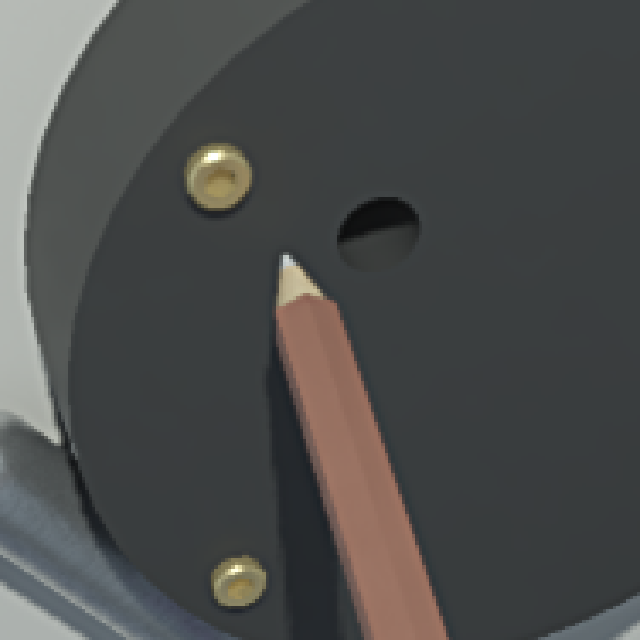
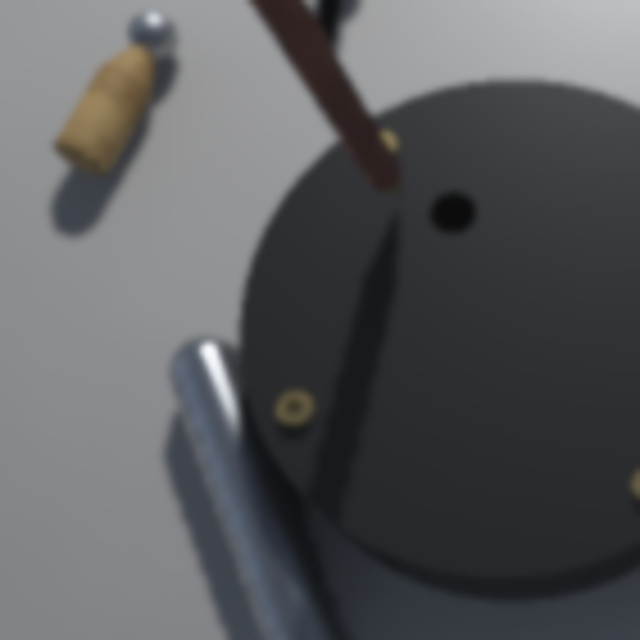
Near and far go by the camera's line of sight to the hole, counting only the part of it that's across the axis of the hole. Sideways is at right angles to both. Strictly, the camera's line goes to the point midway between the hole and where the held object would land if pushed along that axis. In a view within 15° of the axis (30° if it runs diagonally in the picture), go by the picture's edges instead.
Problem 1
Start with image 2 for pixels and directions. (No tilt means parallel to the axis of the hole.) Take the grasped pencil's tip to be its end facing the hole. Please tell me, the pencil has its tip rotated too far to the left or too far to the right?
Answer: Too far to the right.
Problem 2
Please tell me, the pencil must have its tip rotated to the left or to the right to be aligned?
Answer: To the left.
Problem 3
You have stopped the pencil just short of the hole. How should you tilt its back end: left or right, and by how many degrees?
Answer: Right, 6.1°
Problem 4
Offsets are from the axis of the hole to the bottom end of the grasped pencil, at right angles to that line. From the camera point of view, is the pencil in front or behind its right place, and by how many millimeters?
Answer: Behind, 5.7 mm
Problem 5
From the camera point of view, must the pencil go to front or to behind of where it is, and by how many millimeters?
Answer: To front, 5.7 mm
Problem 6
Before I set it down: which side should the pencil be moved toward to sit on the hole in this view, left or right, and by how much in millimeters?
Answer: Right, 9.6 millimeters
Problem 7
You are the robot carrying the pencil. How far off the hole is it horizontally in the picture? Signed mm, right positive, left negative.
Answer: -9.6 mm
